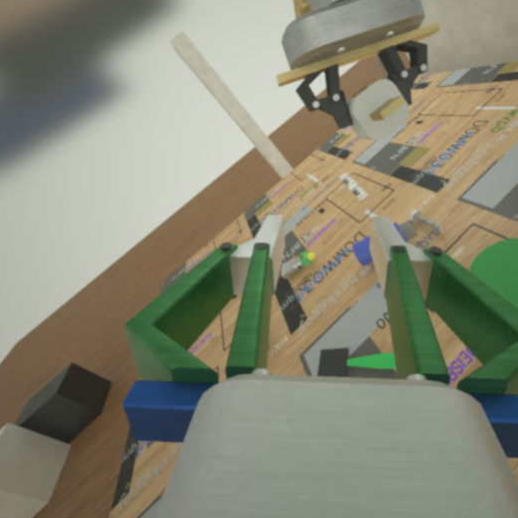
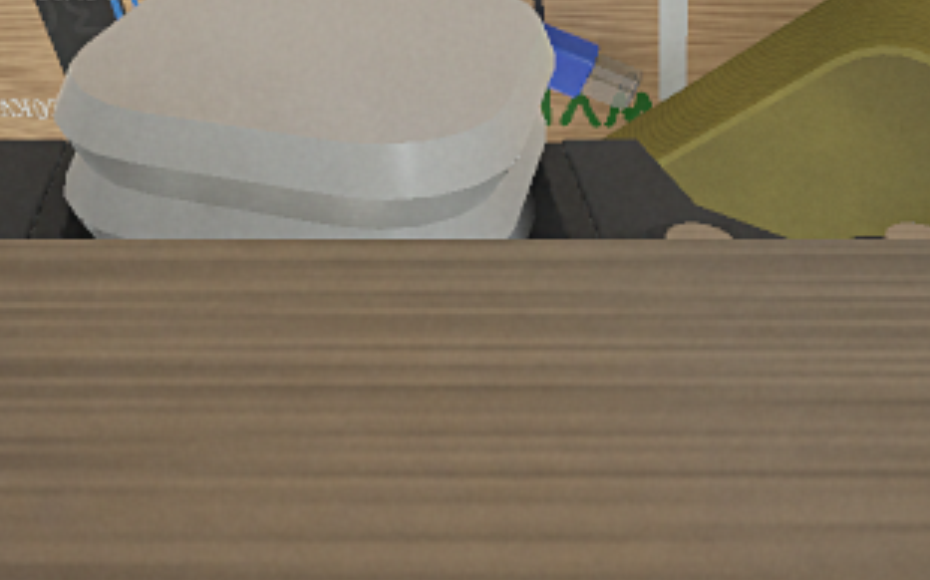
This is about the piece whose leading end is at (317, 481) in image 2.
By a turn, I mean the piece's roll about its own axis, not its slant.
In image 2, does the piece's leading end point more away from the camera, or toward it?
away

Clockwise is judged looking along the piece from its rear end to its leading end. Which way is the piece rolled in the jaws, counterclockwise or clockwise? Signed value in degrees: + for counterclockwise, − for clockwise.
-18
